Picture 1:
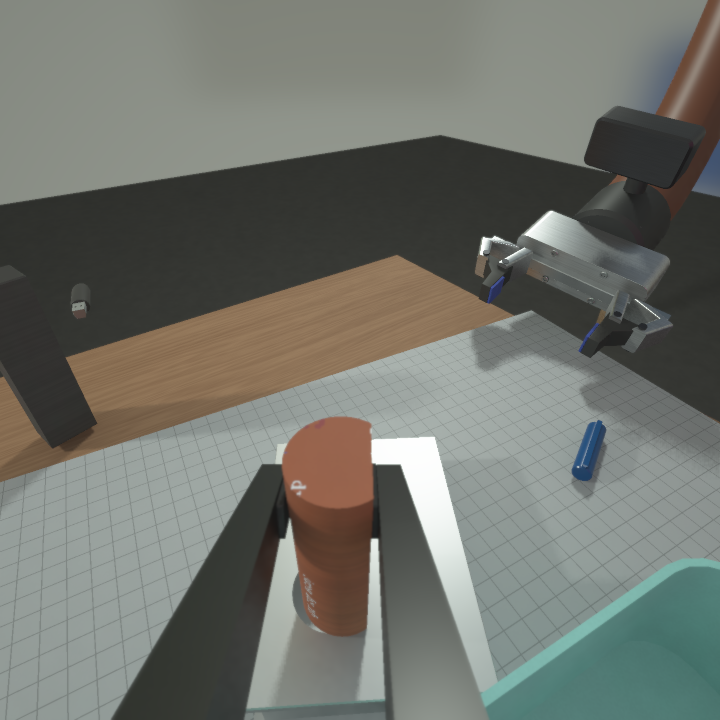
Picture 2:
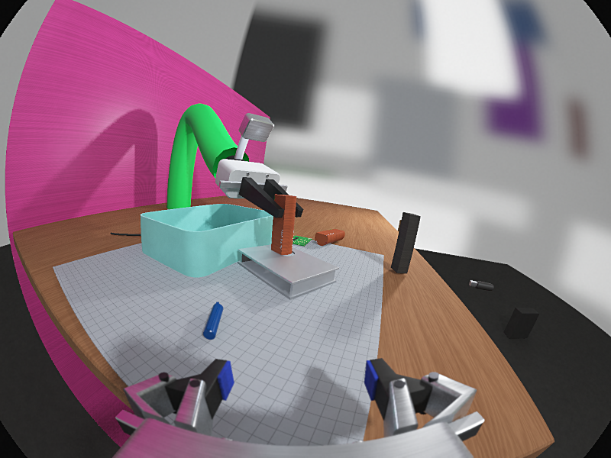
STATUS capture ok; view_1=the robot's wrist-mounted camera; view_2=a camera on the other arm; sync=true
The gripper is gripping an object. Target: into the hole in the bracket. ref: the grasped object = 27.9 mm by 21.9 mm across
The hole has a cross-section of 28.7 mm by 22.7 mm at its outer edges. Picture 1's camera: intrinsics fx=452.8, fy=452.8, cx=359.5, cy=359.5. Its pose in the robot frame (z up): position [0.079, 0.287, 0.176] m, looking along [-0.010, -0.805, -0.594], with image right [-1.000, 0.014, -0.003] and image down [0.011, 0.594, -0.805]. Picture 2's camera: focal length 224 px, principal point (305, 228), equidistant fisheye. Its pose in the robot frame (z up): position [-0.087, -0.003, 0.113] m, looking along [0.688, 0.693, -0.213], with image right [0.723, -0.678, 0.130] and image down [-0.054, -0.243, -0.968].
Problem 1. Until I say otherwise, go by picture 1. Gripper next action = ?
Swing the object's top 3 degrees away from the camera, pivoting on its tip. Twist it 3 degrees counterclockwise, as seen from its top. Shift the object 3.3 mm left and 1.7 mm away from the camera. Then push it straight in.
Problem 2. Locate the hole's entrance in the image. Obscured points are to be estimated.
(333, 589)
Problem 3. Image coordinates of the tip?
(343, 591)
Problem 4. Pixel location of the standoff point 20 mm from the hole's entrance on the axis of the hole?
(331, 557)
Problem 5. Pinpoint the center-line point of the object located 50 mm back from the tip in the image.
(341, 508)
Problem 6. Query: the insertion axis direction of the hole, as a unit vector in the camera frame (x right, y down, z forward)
[0.00, 0.80, 0.59]
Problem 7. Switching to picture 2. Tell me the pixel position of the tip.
(281, 251)
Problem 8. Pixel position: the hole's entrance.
(283, 252)
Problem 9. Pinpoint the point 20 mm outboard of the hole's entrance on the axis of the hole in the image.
(285, 237)
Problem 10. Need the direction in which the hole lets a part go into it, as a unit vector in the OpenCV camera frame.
[-0.13, 0.97, 0.21]
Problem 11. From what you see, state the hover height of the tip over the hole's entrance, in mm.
0.8 mm
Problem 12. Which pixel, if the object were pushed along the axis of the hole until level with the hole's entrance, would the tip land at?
(281, 252)
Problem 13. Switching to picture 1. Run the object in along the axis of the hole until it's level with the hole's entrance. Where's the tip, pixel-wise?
(343, 592)
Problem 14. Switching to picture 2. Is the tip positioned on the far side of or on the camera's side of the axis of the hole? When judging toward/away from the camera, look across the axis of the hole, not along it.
camera's side
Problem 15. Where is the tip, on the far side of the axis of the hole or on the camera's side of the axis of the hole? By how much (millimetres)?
camera's side, 1.1 mm
